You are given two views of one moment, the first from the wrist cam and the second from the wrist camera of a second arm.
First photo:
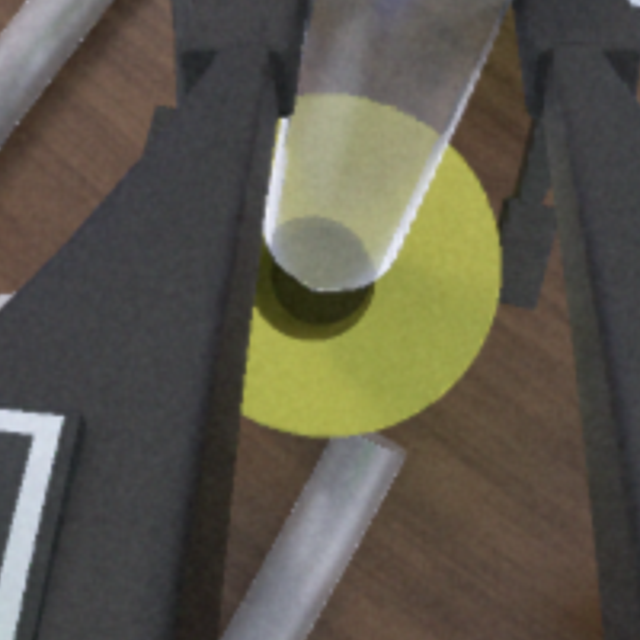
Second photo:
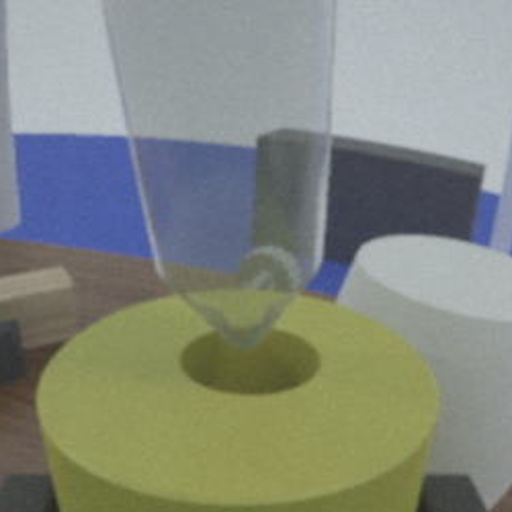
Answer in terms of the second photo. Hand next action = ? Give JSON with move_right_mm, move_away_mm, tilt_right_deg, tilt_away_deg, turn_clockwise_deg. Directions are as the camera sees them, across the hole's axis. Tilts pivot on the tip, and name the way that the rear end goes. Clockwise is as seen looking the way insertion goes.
{"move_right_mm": 0.9, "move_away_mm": 0.8, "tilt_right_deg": 2, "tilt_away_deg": 26, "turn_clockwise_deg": 0}
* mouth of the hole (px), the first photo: [311, 278]
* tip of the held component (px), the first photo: [317, 276]
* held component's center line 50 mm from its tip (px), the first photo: [369, 110]
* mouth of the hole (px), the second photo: [250, 357]
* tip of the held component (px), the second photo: [244, 335]
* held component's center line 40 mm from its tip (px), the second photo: [227, 97]
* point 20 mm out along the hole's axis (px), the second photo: [251, 229]
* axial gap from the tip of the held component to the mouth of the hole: 4.1 mm
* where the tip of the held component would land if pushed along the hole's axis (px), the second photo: [244, 360]
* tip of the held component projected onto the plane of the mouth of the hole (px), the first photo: [318, 275]
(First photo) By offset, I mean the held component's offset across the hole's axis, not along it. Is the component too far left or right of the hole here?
right
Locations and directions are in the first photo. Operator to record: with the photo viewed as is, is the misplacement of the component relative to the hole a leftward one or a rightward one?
Rightward
